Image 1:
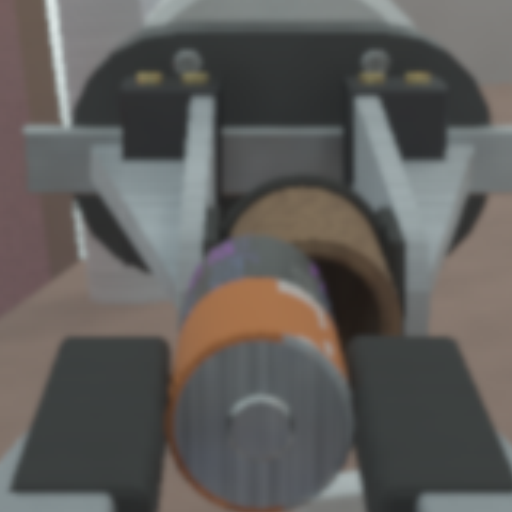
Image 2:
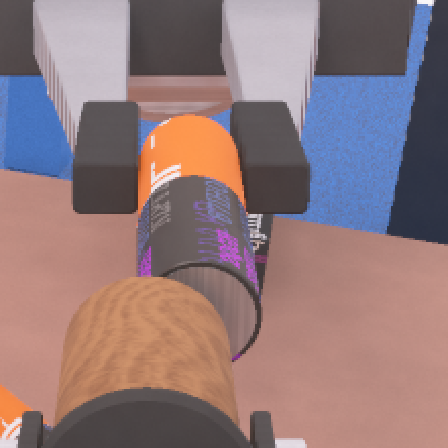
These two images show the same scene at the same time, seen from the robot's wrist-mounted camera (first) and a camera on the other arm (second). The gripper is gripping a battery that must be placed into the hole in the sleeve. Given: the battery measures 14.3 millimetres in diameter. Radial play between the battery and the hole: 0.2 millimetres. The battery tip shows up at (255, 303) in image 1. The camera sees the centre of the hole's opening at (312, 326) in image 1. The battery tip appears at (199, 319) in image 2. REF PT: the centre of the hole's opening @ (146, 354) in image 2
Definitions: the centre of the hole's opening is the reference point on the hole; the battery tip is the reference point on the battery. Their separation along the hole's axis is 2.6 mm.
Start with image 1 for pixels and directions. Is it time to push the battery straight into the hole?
Not yet. Tilt the battery's rear end 3° down in the image, pivoting on its tip. Shift the battery 6.0 mm right and 3.2 mm down in the image. Then guide it straight in.
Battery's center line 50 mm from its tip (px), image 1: (260, 425)
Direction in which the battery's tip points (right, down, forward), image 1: [0.00, -0.20, 0.98]
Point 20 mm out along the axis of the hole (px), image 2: (146, 287)
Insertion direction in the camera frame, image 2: [0.00, 0.47, -0.88]
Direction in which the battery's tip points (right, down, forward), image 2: [0.00, 0.52, -0.85]
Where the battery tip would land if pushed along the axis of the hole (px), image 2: (199, 328)
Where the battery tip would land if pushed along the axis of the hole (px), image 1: (255, 297)
